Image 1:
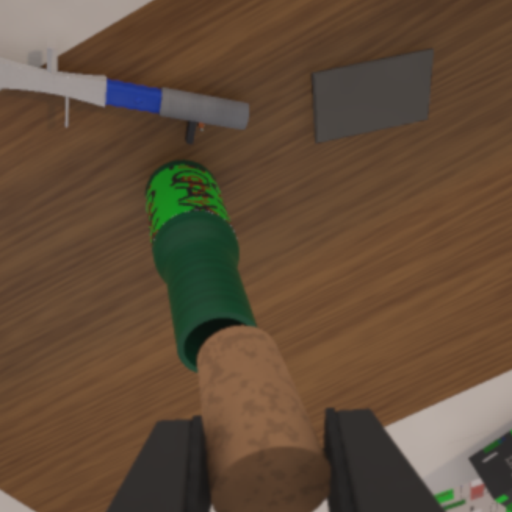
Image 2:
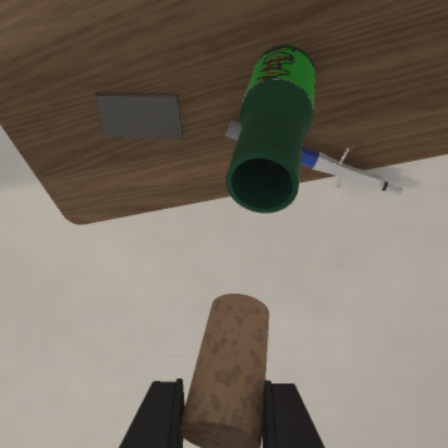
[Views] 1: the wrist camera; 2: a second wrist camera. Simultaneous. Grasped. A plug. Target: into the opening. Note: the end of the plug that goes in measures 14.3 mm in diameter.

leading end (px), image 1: (238, 360)
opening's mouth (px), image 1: (219, 345)
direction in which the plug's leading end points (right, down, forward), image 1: [-0.18, -0.56, 0.81]
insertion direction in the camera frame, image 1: [-0.21, -0.64, 0.74]
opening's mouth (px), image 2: (261, 184)
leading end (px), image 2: (240, 310)
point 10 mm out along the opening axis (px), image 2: (256, 209)
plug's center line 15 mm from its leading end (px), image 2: (229, 375)
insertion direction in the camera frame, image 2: [0.19, -0.57, 0.80]
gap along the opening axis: 24.1 mm
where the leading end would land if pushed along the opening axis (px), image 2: (254, 238)
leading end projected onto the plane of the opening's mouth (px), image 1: (215, 275)

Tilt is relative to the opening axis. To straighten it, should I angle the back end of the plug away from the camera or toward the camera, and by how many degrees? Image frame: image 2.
Toward the camera, 6 degrees

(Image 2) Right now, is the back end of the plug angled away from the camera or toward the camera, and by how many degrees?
Away from the camera, 6 degrees

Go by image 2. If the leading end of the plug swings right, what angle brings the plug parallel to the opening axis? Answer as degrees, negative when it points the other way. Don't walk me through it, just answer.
2

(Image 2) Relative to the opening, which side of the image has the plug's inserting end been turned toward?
Left

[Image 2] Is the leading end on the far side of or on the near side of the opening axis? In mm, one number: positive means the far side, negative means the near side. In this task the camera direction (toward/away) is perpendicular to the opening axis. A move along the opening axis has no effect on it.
18.2

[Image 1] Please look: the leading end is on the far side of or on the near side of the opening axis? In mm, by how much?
18.0 mm to the near side

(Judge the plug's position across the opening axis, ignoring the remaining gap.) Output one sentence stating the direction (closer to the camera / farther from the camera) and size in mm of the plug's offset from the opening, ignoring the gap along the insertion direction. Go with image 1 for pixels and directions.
The plug is 18.0 mm closer to the camera.
